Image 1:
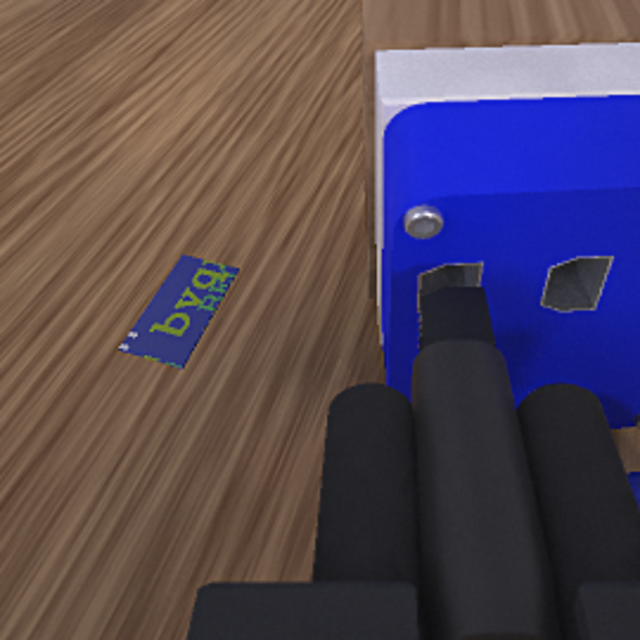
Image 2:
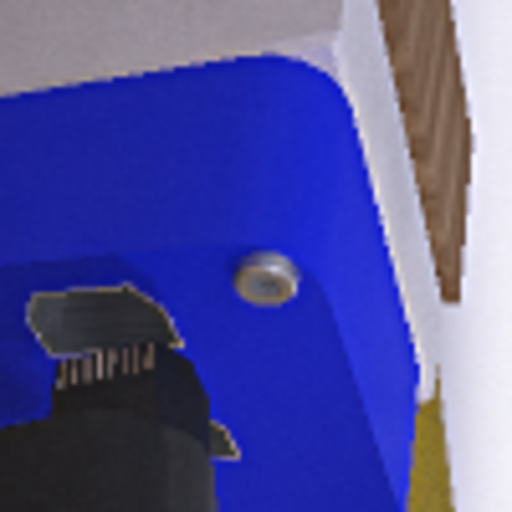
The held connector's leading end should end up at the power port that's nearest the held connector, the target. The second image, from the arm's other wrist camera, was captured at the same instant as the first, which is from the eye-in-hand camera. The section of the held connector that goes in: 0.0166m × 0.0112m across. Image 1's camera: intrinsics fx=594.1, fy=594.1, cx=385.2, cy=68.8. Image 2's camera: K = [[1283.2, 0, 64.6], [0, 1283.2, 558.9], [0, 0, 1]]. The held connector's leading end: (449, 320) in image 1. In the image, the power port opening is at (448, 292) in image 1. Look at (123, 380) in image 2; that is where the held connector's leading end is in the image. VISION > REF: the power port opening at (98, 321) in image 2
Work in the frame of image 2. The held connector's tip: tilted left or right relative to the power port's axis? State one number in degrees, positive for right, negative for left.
-7.8
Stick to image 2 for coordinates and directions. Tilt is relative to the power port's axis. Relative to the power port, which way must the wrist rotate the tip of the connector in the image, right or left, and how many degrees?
Right, 7.8 degrees
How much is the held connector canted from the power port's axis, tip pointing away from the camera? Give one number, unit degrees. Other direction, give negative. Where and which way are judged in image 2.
8.4
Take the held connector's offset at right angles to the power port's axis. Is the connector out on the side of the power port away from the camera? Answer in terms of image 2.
No
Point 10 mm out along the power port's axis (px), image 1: (456, 339)
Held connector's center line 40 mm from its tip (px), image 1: (483, 585)
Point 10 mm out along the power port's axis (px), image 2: (82, 392)
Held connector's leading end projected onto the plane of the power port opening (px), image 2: (138, 309)
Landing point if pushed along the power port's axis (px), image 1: (442, 274)
